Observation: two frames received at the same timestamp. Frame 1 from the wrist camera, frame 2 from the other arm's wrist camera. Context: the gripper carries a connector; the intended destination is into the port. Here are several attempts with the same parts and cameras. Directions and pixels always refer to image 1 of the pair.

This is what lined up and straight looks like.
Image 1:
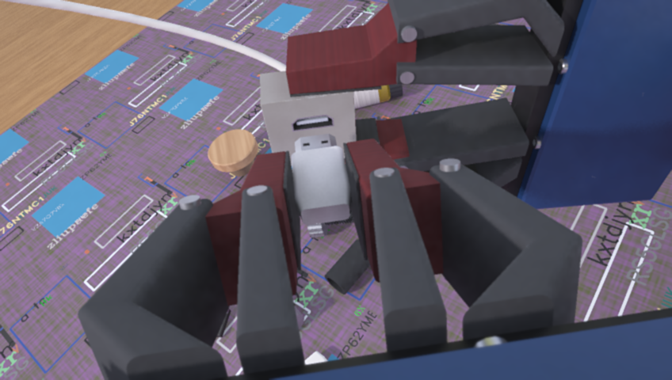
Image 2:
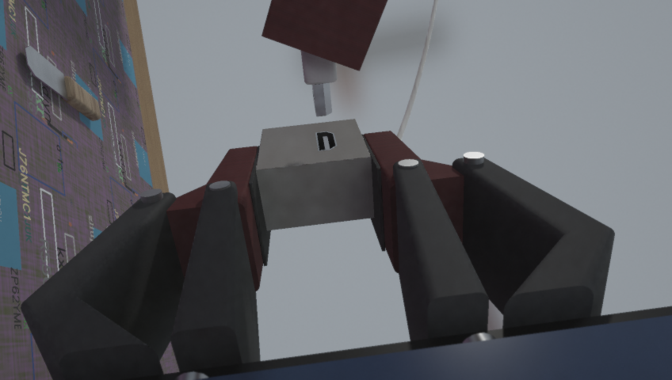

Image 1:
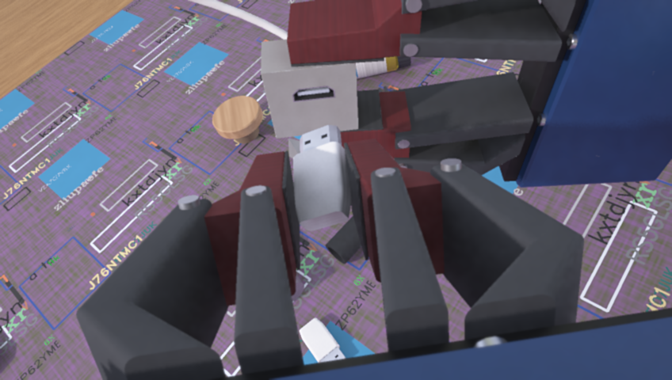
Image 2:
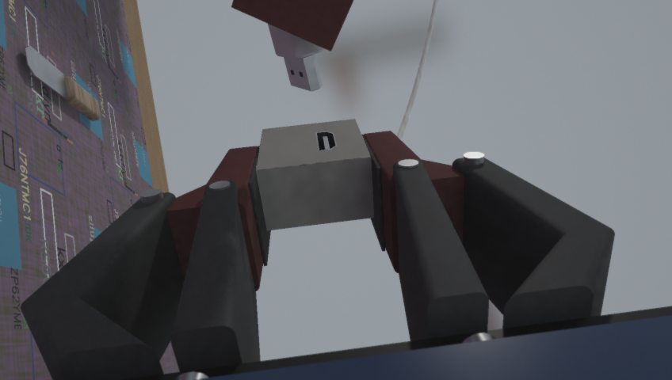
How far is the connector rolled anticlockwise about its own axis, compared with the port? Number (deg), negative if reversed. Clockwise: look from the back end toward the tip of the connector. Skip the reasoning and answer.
+23

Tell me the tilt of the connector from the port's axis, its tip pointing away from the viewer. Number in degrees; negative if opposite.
-7

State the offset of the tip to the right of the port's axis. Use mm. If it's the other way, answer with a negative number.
0

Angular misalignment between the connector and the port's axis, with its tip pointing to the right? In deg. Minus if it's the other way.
+2

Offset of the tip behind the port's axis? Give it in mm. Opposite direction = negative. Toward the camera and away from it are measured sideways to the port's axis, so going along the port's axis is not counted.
+3
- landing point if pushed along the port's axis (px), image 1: (315, 101)
